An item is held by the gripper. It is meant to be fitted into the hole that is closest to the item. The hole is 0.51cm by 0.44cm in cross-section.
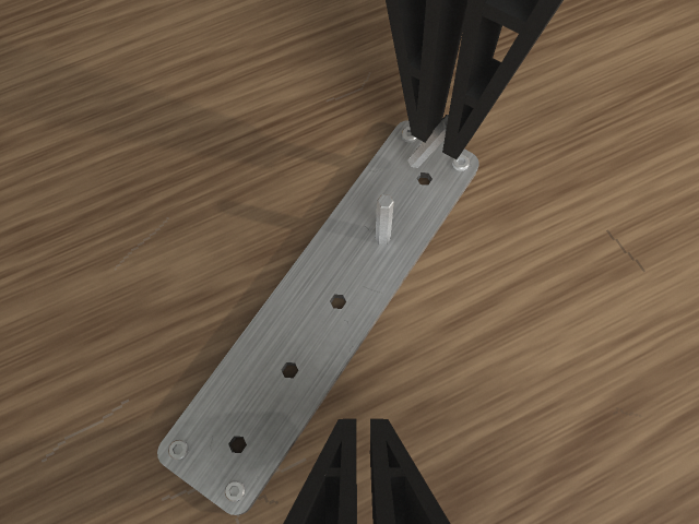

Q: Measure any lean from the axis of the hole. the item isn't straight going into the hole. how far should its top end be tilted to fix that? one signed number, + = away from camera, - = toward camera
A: +7°
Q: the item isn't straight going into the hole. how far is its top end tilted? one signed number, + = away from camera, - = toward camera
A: -7°
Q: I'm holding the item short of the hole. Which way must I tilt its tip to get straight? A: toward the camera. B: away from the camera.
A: A
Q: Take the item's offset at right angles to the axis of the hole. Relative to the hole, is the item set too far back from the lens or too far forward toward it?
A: Too far back from the lens, 2.0 mm.
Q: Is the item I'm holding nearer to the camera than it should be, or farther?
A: It's farther than it should be.
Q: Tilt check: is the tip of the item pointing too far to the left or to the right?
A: left
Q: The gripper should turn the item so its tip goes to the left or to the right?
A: So the tip goes to the right.
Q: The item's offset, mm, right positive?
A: -3.9 mm
